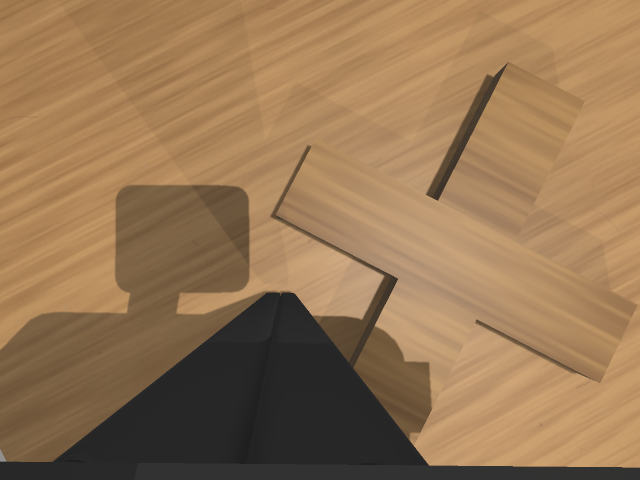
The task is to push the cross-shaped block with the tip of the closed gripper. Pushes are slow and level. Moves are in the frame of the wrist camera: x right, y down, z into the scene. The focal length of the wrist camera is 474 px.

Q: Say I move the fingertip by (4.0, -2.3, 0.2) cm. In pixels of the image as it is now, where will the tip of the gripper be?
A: (401, 229)

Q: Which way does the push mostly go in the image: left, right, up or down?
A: right

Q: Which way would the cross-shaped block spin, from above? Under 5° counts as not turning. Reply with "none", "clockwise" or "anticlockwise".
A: clockwise
